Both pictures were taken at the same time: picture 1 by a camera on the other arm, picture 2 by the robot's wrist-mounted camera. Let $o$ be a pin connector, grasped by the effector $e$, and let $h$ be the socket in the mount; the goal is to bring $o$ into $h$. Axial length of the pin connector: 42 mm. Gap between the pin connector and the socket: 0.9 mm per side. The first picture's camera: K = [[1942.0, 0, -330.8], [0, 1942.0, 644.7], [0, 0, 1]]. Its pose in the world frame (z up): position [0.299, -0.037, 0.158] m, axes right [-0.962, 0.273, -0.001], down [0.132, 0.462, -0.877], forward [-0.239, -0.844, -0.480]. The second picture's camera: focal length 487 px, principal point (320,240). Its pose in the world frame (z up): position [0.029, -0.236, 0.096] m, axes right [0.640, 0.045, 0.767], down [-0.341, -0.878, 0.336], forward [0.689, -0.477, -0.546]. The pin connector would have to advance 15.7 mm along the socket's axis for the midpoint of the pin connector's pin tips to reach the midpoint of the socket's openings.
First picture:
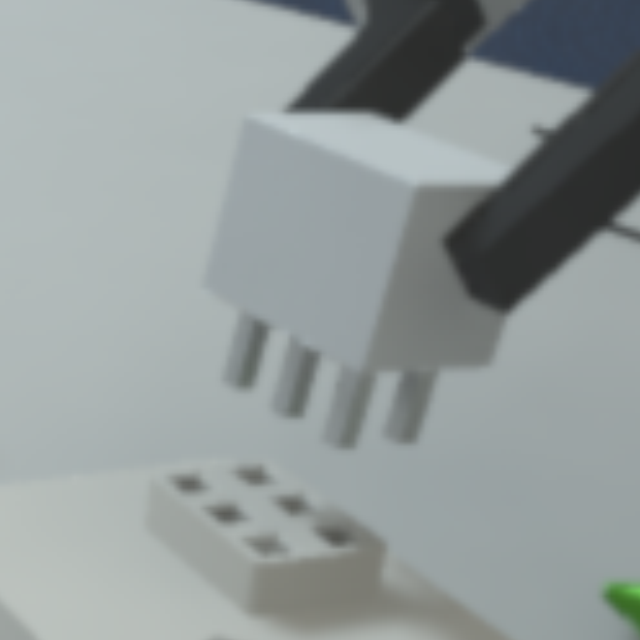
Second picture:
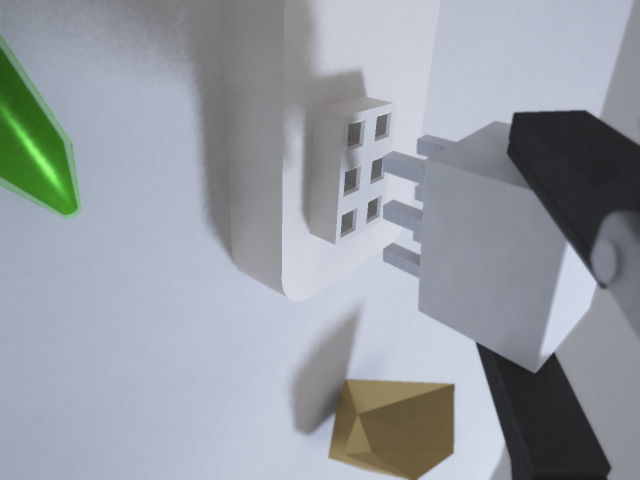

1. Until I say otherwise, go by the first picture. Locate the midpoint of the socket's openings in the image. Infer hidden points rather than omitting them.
(264,508)

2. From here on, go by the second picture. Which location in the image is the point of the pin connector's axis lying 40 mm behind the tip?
(576,263)

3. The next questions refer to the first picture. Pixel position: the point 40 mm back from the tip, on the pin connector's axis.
(389,157)

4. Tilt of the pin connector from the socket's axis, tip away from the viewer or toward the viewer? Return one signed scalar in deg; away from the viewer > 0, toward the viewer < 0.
-2.4

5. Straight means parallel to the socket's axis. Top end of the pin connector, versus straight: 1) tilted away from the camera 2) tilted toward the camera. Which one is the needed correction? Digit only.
2

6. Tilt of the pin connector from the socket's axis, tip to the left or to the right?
left

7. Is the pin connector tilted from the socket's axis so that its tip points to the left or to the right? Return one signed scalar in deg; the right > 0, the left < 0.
-6.0

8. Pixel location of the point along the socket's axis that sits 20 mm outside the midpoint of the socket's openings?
(283,390)

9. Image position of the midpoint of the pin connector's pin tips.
(316,411)

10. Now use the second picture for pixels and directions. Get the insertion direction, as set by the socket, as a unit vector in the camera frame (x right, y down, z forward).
[-0.77, -0.34, 0.55]

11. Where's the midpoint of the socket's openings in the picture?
(365,175)

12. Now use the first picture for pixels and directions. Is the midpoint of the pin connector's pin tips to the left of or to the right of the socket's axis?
right

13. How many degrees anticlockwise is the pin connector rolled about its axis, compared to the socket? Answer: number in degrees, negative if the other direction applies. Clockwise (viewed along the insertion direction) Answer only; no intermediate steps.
+7.8

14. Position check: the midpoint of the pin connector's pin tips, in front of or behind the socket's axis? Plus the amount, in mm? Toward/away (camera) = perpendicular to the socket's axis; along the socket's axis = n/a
behind, 3.8 mm

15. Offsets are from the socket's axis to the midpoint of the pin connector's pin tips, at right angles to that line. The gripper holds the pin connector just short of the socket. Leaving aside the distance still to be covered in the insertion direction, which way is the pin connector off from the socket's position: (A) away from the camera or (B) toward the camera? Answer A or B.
A

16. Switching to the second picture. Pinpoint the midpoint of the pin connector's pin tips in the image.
(404,199)

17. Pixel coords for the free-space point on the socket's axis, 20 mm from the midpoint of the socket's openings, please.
(433,196)

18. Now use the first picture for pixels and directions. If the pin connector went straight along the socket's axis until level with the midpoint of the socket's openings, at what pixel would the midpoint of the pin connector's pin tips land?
(300,503)

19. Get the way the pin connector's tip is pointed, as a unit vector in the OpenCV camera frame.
[-0.11, 0.87, 0.47]

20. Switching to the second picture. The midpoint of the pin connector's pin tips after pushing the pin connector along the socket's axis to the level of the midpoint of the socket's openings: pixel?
(351,181)

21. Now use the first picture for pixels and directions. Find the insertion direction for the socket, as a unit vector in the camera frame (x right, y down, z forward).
[0.00, 0.88, 0.48]
